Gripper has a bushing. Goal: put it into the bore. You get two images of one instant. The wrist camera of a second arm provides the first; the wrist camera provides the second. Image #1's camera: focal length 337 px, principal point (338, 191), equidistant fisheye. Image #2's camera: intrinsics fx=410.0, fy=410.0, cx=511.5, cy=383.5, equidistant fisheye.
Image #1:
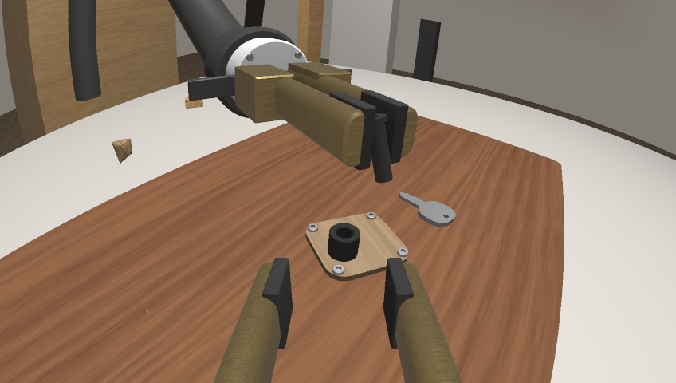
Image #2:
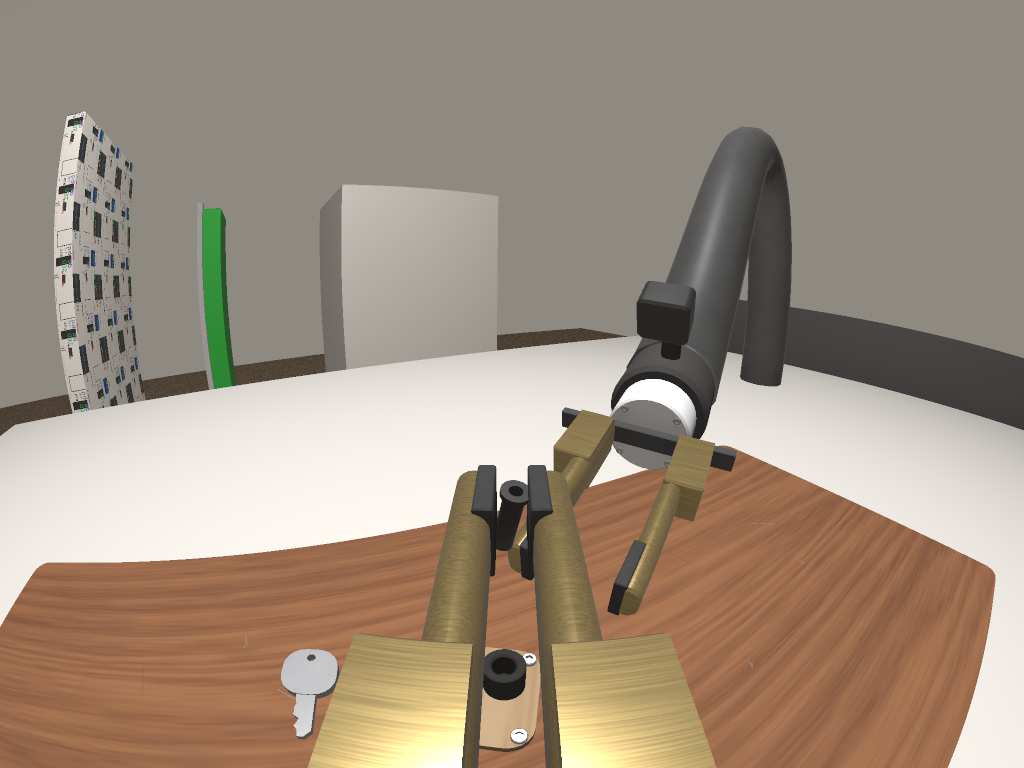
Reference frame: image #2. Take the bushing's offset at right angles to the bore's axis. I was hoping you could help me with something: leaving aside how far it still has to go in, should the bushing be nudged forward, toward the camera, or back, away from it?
forward
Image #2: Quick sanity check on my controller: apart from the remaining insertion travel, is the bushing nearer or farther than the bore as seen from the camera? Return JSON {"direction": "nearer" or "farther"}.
{"direction": "farther"}
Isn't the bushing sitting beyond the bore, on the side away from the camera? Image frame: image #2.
Yes
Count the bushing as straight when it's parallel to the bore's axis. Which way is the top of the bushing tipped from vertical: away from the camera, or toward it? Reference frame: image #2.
toward
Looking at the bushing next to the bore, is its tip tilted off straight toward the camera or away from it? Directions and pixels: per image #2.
Its tip is tilted off away from the camera.
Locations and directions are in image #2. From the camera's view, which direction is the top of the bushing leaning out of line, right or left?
Right
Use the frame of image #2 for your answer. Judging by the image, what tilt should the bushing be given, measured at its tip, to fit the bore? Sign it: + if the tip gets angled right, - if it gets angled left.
9.1°
